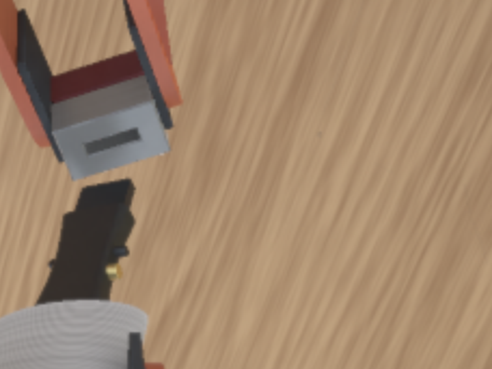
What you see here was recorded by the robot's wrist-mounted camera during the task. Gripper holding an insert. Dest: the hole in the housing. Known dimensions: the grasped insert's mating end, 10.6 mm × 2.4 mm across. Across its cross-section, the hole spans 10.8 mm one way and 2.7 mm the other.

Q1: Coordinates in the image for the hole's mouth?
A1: [112, 142]
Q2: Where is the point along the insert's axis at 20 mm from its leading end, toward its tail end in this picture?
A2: [86, 259]
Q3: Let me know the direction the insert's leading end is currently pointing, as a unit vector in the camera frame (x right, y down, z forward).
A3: [0.23, -0.53, 0.82]
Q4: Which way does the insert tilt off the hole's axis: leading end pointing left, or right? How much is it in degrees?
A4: right, 16°
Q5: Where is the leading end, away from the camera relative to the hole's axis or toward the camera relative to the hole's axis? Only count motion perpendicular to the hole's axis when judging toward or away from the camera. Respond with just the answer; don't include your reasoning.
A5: away
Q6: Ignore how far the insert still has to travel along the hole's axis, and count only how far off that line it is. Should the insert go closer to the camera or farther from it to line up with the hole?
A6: Closer
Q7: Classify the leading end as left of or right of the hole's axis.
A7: left
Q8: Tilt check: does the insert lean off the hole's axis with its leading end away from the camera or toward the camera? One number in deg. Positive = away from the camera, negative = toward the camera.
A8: -4
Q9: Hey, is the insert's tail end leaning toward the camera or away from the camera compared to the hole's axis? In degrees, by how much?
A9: away, 4°
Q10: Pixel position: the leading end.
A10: [109, 186]
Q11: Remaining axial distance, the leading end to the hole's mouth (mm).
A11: 4.7 mm
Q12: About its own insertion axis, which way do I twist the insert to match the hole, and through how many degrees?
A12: Clockwise, through 4 degrees.
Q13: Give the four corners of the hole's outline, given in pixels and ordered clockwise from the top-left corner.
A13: [83, 145], [136, 128], [140, 139], [88, 156]
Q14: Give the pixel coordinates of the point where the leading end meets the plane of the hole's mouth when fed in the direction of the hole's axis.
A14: [107, 172]
